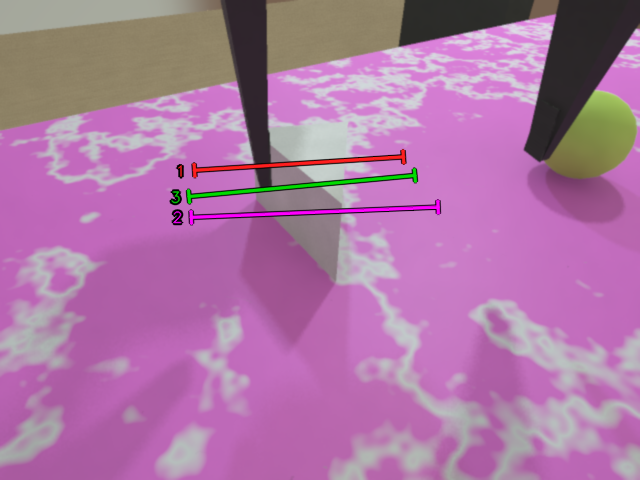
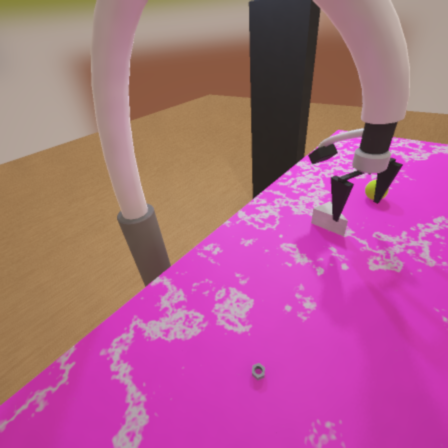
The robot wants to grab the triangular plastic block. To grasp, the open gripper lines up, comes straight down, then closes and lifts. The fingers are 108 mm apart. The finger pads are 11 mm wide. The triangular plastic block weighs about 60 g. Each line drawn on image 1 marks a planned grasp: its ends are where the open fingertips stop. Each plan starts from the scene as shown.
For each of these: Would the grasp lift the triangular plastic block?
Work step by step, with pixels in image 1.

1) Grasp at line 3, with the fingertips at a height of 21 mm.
Open fingertips: (189, 196) and (414, 175)
Way in: clear.
The fingers overlap it by 19 mm from their tips.
Width at the pads: 34 mm
Once gripped, the pads press on it about 20° from head-on.
Weight: about 60 g
Center of mass: (311, 184), 2 mm horizontally from the middle of where it's gripped
The pads can hold that.
Answer: Yes

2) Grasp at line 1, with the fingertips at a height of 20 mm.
Open fingertips: (194, 170) and (403, 156)
Way in: clear.
The fingers overlap it by 20 mm from their tips.
Width at the pads: 47 mm
Once gripped, the pads press on it head-on.
Weight: about 60 g
Center of mass: (311, 184), 22 mm horizontally from the middle of where it's gripped
The pads can hold that.
Answer: Yes
